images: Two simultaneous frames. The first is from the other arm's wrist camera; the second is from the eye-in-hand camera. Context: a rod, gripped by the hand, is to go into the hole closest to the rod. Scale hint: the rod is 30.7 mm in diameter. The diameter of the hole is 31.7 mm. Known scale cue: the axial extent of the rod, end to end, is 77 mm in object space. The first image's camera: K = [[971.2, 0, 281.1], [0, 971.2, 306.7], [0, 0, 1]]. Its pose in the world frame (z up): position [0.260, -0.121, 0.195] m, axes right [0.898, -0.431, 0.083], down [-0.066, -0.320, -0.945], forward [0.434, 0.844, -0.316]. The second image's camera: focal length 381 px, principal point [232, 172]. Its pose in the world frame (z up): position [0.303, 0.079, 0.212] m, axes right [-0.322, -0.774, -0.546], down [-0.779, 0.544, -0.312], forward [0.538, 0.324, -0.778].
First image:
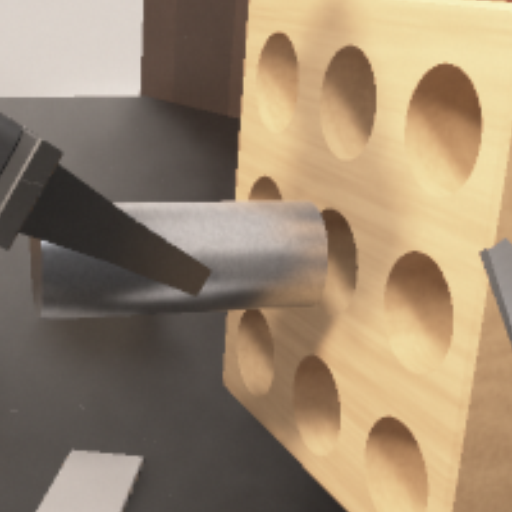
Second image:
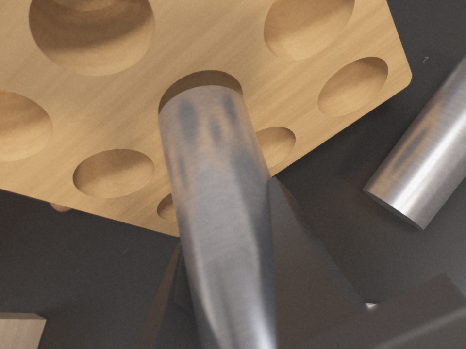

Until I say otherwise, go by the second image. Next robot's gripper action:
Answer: Swing the rod's tail end 5.2° to the right and 3.3° toward the viewer, pivoting on its tip. Shift the rod 1 mm to the right and 3 mm away from the viewer. Then push it straight in.
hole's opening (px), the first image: [330, 262]
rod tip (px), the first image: [307, 253]
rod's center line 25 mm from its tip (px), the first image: [225, 256]
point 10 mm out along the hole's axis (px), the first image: [300, 263]
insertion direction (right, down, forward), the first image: [0.90, -0.07, 0.43]
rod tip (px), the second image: [202, 117]
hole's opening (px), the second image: [201, 105]
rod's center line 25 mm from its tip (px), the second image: [219, 179]
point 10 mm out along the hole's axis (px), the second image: [209, 125]
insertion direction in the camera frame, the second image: [-0.32, -0.78, 0.54]
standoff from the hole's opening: 8 mm
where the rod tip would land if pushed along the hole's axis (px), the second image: [196, 102]
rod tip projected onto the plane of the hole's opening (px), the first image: [331, 252]

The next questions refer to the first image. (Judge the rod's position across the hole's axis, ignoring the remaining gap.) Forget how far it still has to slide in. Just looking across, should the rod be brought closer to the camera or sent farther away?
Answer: farther away
